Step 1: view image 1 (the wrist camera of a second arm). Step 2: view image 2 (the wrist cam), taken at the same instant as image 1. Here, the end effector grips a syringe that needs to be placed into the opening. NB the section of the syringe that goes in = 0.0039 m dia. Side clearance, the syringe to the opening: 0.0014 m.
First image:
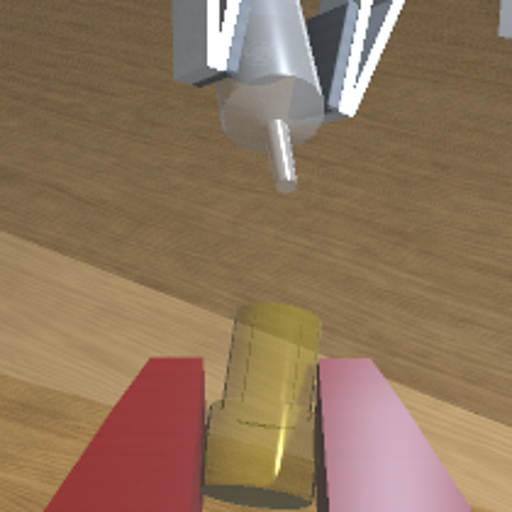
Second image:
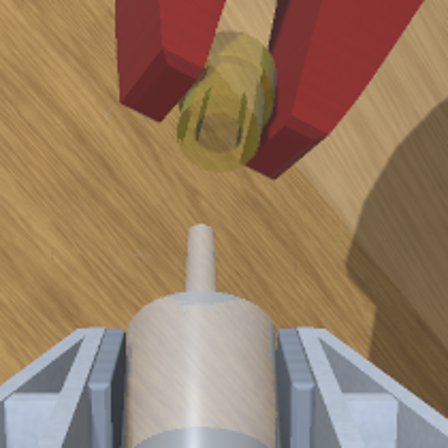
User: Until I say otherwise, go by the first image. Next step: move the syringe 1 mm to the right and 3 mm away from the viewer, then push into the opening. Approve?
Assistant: Not yet. That move goes the wrong way. Tilt the syringe's rear end 13.8° to the right and 15.2° toward the viewer, pivoting on its leading end. Shift the syringe 1 mm to the right and 3 mm toward the viewer. Then guide it straight in.
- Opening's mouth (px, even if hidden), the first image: (278, 319)
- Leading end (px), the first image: (286, 186)
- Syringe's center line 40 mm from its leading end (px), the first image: (254, 16)
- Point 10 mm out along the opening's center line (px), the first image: (287, 252)
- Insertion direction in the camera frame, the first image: [-0.12, 0.92, -0.38]
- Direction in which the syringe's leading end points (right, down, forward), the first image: [0.13, 0.79, -0.59]
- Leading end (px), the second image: (201, 232)
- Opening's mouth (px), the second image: (218, 134)
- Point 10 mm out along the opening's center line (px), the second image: (211, 165)
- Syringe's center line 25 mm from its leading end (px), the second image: (201, 413)
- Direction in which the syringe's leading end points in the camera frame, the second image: [0.00, -0.76, 0.65]
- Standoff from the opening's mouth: 22 mm
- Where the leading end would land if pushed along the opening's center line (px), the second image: (216, 156)
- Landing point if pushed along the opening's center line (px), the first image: (267, 326)
